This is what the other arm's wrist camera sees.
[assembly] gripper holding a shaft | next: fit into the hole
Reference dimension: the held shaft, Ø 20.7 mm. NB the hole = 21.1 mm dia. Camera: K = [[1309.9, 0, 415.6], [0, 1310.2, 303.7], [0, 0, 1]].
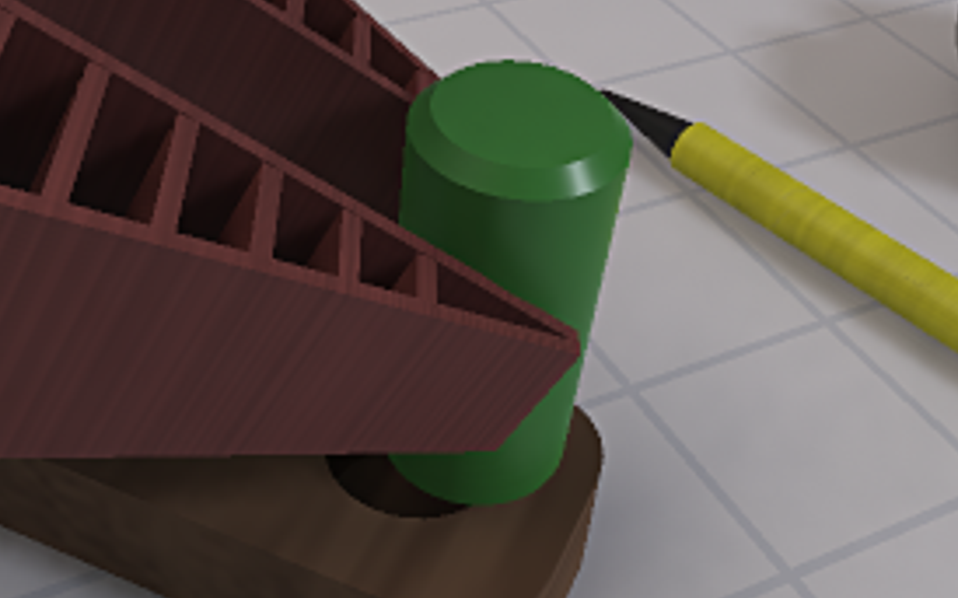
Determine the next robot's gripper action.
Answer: Swing the shaft's back end 2° away from the viewer, pivoting on its leading end. Shift the shaft 6.2 mm to the left and 0.5 mm toward the viewer. Then push it straight in.
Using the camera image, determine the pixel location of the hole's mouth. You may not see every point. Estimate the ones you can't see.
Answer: [416, 446]
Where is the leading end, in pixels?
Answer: [471, 443]
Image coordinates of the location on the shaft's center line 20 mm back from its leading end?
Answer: [490, 318]
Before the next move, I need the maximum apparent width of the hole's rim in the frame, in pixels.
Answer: 183
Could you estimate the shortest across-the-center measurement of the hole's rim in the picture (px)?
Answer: 135
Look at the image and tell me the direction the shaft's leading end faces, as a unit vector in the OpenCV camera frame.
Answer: [-0.07, 0.72, 0.69]
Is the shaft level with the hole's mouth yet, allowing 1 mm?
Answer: yes
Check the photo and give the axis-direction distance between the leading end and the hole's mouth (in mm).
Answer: 0.7
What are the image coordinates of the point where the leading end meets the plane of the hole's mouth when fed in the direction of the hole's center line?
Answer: [470, 448]
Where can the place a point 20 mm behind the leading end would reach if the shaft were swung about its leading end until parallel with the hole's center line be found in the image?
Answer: [484, 313]
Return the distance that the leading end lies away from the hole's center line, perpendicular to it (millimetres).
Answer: 6.3
